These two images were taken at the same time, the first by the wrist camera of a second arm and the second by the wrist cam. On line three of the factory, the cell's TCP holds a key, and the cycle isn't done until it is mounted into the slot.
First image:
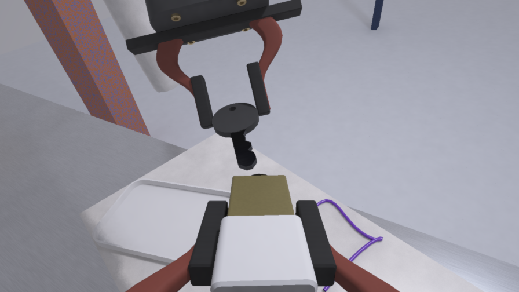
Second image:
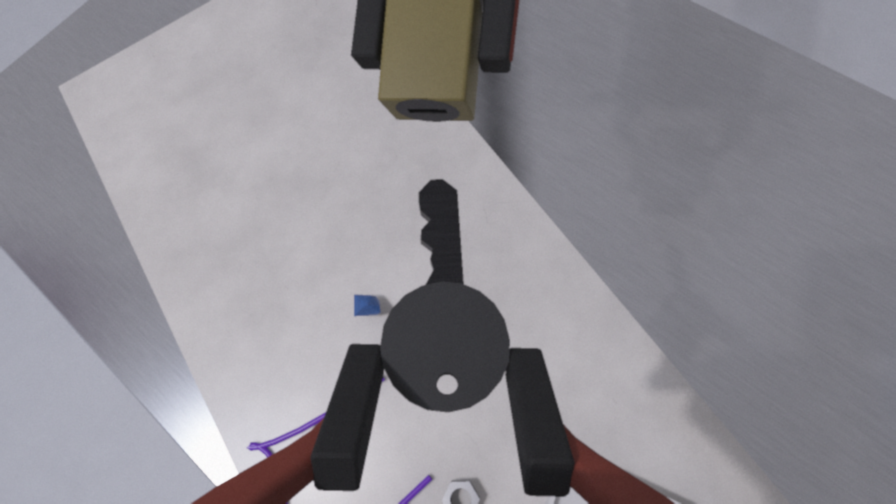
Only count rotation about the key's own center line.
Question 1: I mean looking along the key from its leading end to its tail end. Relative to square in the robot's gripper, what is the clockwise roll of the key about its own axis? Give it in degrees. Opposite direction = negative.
0
